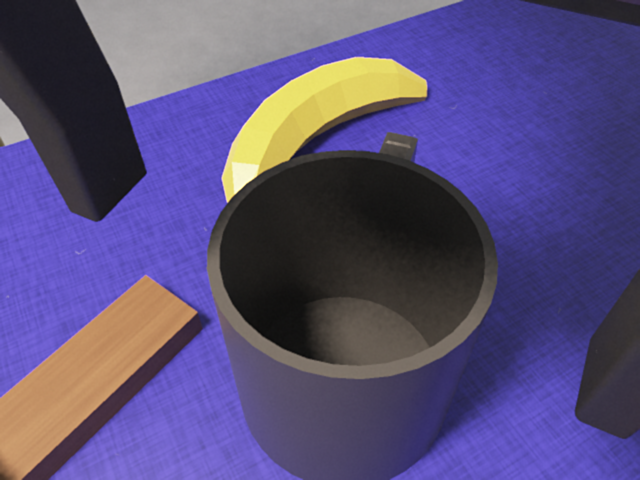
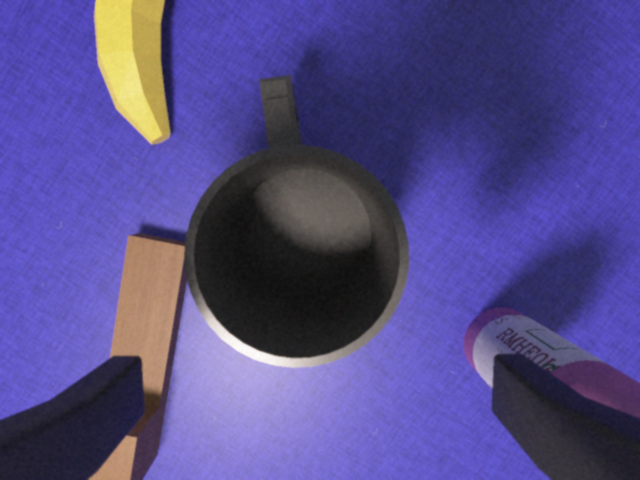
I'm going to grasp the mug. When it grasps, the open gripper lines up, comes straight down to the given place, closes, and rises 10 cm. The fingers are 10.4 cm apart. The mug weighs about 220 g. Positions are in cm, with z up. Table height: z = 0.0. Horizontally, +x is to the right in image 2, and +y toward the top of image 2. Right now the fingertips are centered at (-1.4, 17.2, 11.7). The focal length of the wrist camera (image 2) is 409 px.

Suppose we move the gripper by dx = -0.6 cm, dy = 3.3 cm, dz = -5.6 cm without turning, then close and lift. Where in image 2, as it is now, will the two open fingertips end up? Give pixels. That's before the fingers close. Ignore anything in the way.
(181, 251) and (426, 250)

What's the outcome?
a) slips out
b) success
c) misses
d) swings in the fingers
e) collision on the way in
b

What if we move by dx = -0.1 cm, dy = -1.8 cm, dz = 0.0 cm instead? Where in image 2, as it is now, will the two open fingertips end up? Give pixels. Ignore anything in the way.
(143, 443) and (486, 441)

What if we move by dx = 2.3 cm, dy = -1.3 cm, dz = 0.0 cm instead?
(222, 425) and (566, 423)

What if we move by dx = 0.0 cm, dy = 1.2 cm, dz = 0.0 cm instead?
(141, 346) and (494, 345)

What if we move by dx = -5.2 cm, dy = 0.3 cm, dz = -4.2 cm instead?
(57, 329) and (318, 327)

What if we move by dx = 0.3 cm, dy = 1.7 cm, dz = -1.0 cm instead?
(163, 318) and (490, 317)

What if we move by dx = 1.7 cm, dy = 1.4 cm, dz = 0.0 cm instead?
(198, 341) and (551, 340)
